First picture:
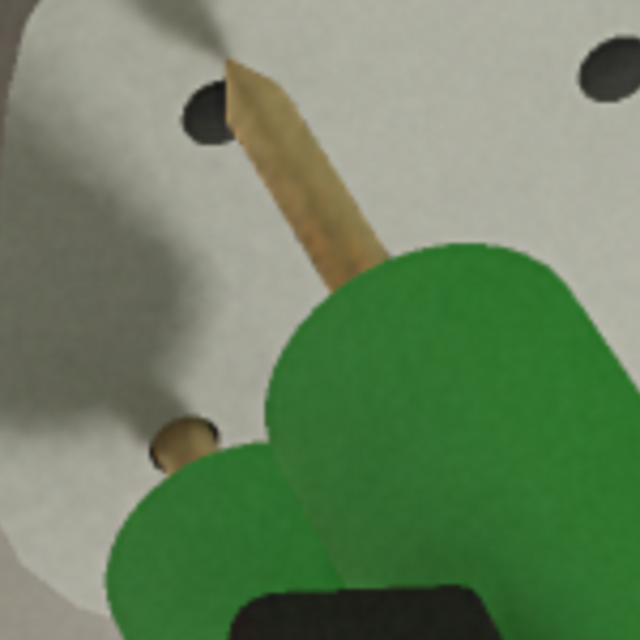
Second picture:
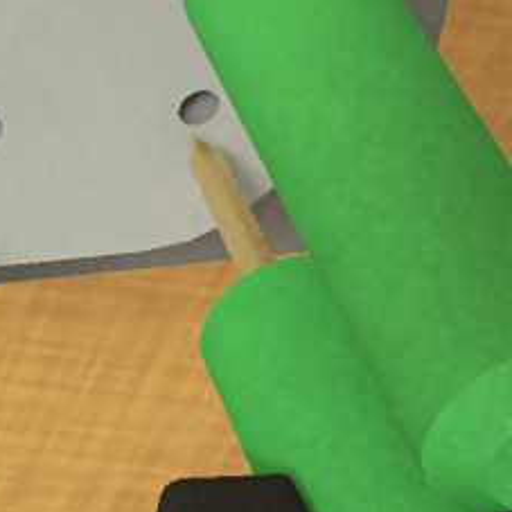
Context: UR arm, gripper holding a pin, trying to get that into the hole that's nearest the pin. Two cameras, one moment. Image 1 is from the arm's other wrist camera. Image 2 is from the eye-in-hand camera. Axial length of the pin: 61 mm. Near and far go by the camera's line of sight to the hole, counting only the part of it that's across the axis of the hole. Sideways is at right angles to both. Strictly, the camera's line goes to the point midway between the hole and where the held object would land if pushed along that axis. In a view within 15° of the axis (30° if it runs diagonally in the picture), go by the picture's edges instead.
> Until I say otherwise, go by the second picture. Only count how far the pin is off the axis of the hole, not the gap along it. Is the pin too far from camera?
Yes
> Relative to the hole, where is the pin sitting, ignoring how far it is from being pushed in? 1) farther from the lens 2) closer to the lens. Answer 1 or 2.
1
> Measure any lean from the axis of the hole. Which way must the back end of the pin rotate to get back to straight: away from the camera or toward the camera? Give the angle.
Away from the camera, 2°
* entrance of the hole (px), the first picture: (219, 112)
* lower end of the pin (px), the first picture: (229, 62)
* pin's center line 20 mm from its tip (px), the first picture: (426, 383)
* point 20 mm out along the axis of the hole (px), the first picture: (407, 420)
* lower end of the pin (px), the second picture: (193, 136)
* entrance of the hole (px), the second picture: (199, 108)
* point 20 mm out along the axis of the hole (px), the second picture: (297, 305)
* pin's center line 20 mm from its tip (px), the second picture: (287, 327)
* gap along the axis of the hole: 0.2 mm
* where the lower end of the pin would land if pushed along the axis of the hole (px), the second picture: (192, 135)
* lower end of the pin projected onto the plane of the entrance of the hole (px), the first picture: (228, 60)
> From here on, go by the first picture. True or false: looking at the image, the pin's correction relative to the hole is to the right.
False
